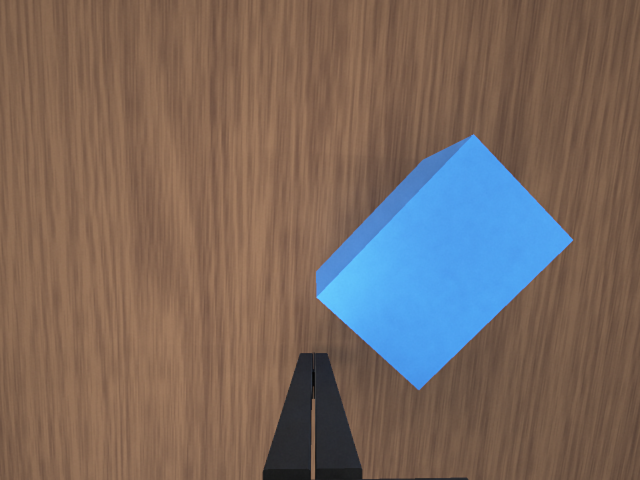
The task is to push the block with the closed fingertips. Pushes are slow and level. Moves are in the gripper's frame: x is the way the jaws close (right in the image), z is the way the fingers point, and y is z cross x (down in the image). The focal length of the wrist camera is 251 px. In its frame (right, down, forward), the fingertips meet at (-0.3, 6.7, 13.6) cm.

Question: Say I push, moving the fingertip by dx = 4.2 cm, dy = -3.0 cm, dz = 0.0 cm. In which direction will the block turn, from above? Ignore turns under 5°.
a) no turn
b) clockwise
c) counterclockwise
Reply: c
